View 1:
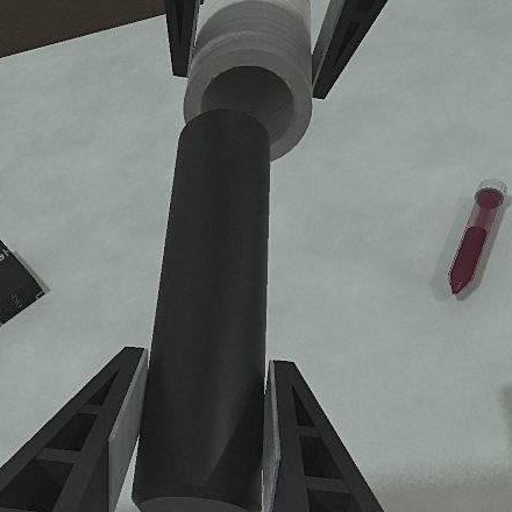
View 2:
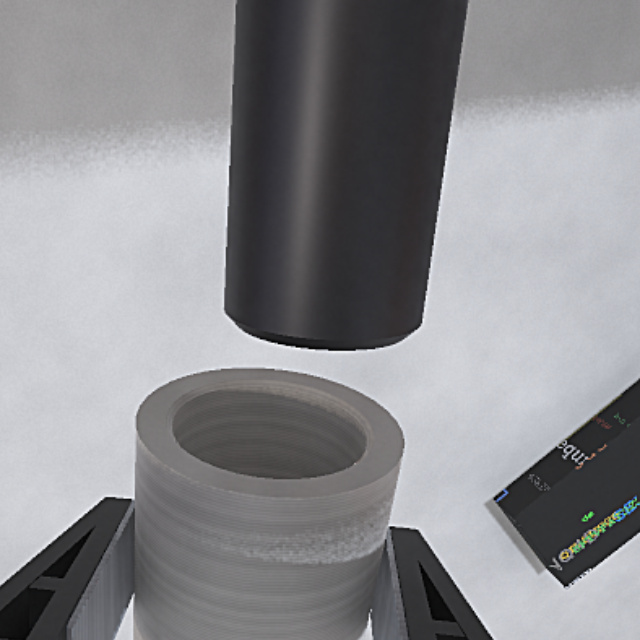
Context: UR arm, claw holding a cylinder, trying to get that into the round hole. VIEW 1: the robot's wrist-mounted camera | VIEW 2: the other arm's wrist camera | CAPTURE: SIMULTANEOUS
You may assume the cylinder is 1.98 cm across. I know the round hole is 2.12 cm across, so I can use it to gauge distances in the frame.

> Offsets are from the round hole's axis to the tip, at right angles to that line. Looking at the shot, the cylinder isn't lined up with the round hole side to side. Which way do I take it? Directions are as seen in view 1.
Right

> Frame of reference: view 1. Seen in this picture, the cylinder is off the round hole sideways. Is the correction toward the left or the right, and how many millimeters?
Toward the right, 4 mm

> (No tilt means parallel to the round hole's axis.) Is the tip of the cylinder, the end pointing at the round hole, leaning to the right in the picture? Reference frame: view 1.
No

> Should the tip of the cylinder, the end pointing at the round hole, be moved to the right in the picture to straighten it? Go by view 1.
Yes

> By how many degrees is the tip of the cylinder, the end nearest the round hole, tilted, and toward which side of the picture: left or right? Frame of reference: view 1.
2° to the left

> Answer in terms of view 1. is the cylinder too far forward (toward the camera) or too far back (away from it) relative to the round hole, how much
too far back, 1 mm

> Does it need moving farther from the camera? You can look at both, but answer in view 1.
No.

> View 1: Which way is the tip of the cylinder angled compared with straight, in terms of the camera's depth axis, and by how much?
Toward the camera, 7°
